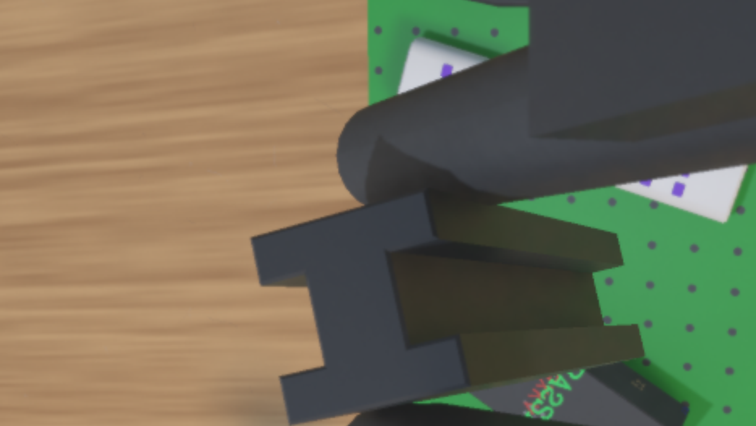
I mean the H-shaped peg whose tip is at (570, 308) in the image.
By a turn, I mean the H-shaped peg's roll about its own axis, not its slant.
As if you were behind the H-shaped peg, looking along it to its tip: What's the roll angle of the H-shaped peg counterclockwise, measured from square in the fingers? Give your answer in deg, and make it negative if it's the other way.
13
